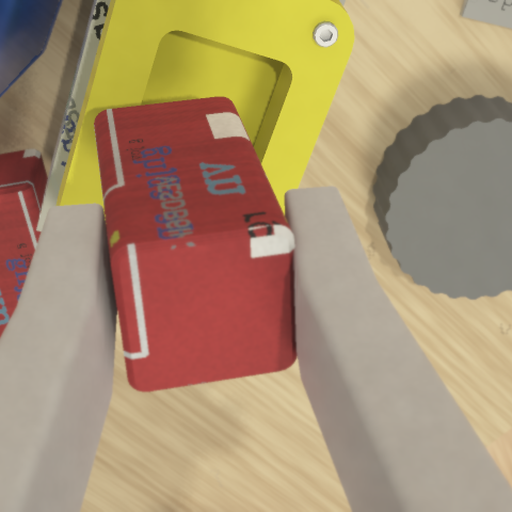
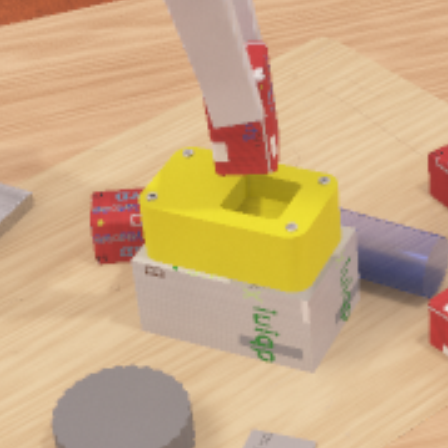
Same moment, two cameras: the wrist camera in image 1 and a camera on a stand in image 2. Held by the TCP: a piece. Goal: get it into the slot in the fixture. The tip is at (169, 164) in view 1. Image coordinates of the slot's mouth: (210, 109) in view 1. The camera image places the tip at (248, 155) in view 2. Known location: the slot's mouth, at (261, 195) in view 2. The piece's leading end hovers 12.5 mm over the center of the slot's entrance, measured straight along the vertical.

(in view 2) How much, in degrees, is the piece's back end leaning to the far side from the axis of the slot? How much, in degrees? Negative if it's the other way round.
-5

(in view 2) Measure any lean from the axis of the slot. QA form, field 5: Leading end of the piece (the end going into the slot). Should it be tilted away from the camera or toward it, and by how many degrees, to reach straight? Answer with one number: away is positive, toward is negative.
-5°

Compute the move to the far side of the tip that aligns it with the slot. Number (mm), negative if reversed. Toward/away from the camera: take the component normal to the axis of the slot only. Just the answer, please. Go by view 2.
-8

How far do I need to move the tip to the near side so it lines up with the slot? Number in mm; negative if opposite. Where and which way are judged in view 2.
8

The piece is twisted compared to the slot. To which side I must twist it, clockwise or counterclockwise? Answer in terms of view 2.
Clockwise

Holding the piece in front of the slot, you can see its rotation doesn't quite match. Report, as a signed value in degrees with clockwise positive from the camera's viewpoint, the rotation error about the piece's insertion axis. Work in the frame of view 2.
-22 degrees
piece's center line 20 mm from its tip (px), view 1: (185, 223)
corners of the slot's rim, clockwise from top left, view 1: (164, 25), (297, 66), (253, 186), (126, 152)
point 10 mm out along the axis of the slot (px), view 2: (259, 173)
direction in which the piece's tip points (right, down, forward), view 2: [0.10, 0.76, 0.64]
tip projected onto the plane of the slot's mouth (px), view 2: (251, 183)
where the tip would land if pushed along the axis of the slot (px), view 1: (168, 135)
